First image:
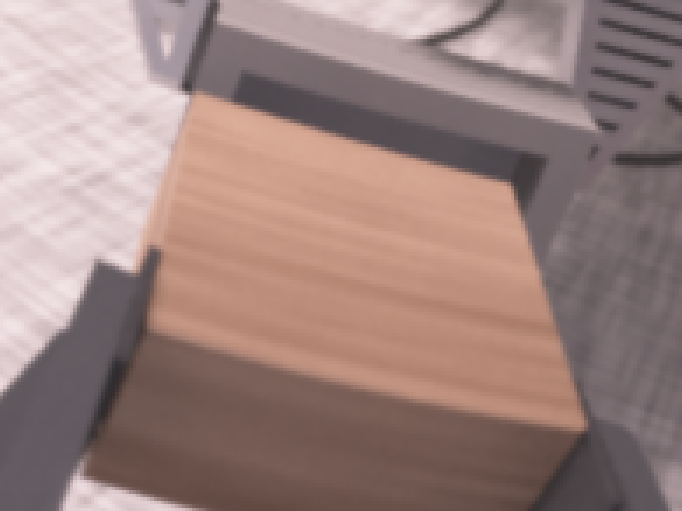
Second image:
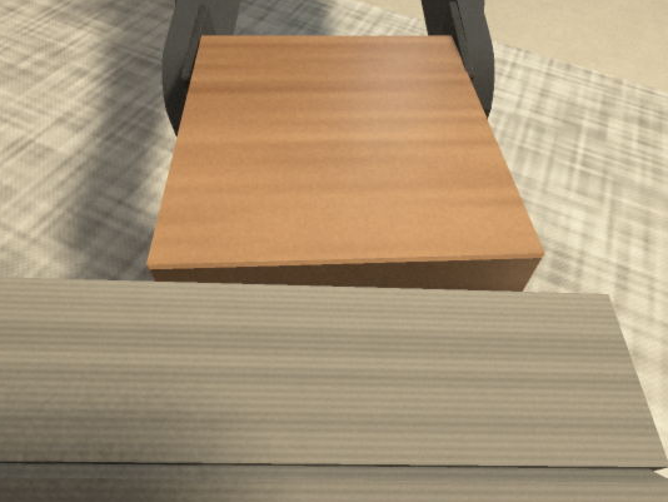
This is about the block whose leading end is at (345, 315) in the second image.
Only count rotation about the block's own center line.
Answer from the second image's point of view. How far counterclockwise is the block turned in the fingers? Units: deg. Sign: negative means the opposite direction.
-2
